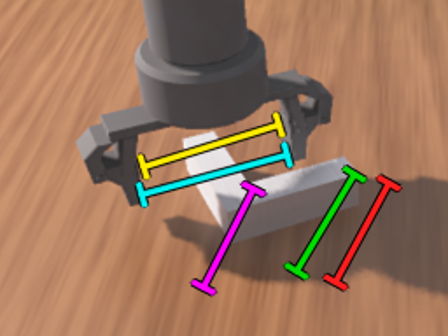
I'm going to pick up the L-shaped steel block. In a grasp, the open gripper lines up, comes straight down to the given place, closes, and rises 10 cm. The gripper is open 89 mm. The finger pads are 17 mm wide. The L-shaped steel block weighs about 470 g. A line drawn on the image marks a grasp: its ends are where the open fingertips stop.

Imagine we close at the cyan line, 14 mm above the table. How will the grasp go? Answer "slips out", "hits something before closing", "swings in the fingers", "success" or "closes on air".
success
